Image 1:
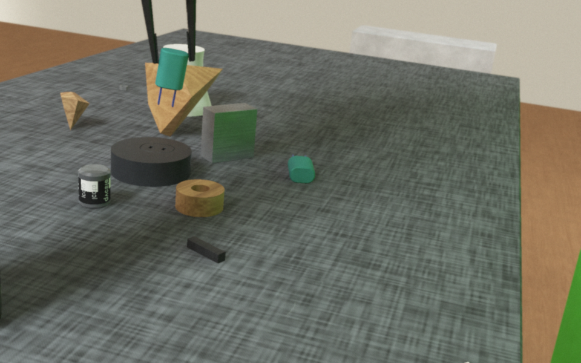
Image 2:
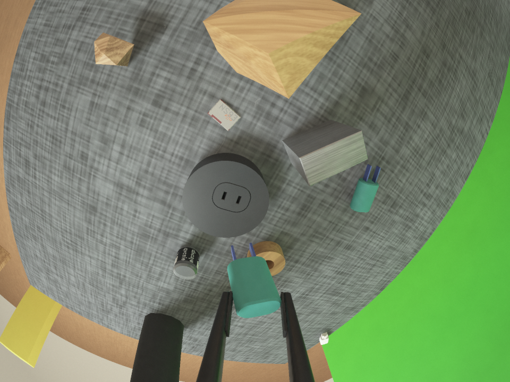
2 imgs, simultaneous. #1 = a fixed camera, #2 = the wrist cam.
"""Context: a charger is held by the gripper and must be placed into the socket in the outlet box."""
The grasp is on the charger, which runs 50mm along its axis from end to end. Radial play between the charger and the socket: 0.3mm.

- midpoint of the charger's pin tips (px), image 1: (165, 105)
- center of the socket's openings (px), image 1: (157, 147)
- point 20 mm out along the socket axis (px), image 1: (157, 127)
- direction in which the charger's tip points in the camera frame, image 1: [-0.23, 0.90, 0.36]
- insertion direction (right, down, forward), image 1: [-0.09, 0.93, 0.35]
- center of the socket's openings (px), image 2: (231, 197)
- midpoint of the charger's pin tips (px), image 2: (241, 247)
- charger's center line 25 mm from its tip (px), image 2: (249, 274)
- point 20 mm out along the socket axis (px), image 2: (231, 210)
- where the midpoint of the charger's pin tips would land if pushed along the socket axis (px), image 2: (238, 212)
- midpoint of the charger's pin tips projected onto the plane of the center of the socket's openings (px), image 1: (163, 153)
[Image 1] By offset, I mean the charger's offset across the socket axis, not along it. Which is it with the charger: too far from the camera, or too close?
Too close to the camera, 14.0 mm.
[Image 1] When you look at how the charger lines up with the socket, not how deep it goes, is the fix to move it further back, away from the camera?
Yes
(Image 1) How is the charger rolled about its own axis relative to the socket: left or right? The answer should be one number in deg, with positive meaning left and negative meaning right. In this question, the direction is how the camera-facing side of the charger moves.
-20
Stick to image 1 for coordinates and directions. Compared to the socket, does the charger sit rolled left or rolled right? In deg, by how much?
20 degrees right
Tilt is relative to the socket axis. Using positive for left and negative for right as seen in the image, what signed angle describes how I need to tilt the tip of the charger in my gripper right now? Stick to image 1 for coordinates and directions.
-8°
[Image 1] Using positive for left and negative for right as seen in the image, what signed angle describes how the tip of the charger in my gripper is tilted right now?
8°
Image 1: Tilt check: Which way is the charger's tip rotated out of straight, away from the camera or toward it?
The tip is rotated 2° away from the camera.
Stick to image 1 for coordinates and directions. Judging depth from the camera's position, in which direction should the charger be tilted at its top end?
Away from the camera's position
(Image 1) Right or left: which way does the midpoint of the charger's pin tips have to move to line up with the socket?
left
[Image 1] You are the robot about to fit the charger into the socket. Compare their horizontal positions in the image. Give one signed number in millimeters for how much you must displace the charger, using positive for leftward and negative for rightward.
+6.2 mm
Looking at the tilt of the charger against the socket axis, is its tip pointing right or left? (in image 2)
left
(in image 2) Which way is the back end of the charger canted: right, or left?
It's canted right.
